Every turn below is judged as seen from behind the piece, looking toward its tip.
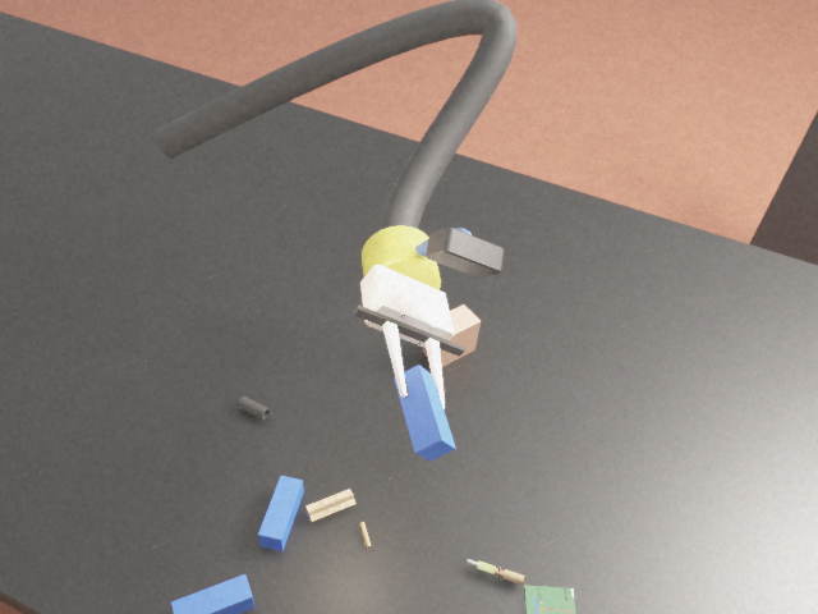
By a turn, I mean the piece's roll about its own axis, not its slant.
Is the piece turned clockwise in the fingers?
no

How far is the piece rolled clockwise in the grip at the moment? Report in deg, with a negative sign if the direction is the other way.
-24

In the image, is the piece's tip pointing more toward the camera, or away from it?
toward
